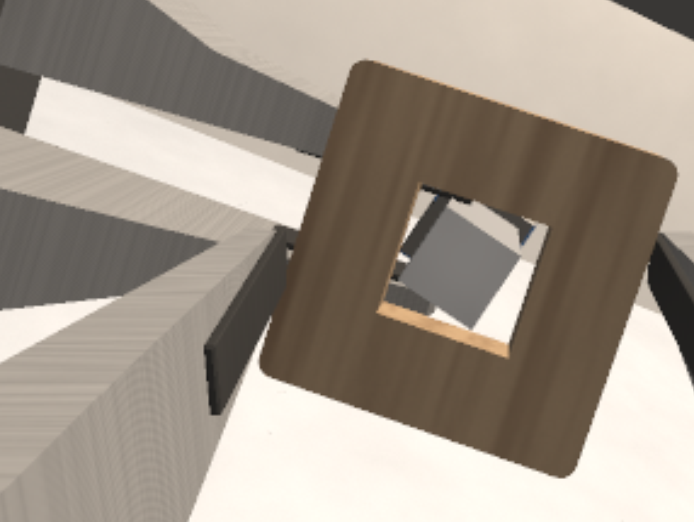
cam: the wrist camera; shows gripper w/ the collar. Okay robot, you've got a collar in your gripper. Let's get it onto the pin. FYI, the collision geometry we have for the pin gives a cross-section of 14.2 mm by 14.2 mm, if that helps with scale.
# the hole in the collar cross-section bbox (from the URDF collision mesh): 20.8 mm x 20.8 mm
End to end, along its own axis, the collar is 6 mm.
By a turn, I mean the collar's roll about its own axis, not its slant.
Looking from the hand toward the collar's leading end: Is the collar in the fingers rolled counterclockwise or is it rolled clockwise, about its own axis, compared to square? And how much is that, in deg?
Clockwise, 18°
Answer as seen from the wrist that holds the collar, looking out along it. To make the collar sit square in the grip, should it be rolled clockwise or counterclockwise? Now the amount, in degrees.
Counterclockwise, 18°
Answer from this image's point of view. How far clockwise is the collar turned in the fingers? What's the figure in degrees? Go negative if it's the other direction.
18
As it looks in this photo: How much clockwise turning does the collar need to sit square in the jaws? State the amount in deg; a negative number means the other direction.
-18
